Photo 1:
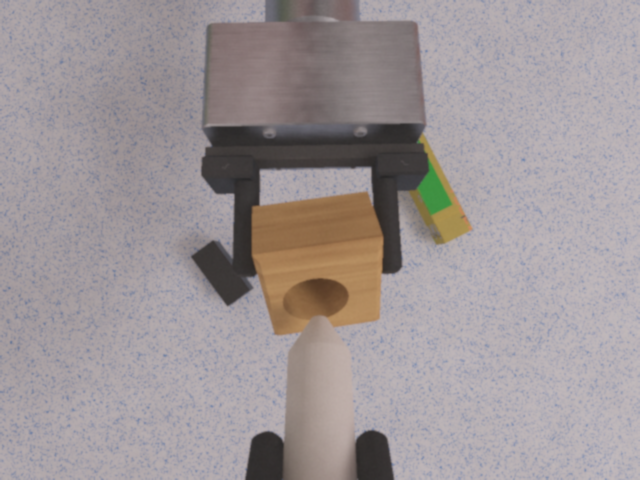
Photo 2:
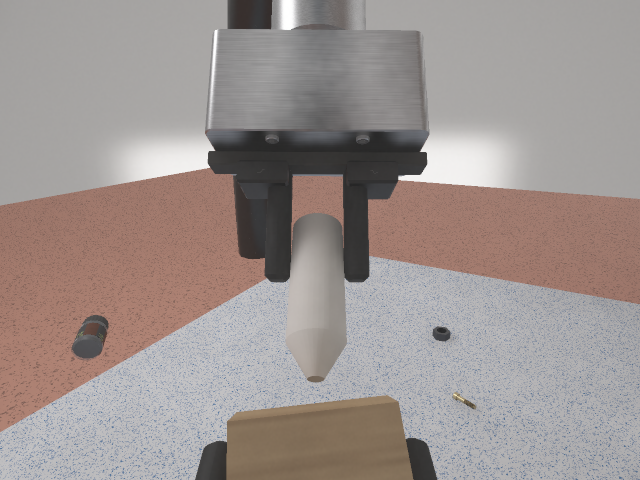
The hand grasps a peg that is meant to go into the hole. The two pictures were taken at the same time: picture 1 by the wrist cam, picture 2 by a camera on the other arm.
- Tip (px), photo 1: (319, 318)
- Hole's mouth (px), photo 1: (316, 300)
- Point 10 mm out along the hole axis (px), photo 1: (319, 322)
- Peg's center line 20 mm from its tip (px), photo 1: (319, 376)
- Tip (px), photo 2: (315, 379)
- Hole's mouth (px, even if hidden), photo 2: (319, 412)
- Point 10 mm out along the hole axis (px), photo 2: (315, 379)
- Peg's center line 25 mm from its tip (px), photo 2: (316, 310)
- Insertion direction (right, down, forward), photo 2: [0.11, 0.87, -0.49]
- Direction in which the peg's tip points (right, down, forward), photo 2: [0.00, 0.76, -0.65]
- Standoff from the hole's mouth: 9.7 mm
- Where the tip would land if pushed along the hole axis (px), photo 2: (318, 411)
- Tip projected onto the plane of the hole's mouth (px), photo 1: (316, 297)
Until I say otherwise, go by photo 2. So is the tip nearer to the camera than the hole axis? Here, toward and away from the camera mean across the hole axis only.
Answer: Yes
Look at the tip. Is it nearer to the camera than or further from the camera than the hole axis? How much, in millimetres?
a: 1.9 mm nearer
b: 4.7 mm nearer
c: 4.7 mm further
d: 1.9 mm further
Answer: a
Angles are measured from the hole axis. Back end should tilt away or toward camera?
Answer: toward
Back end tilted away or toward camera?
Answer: away
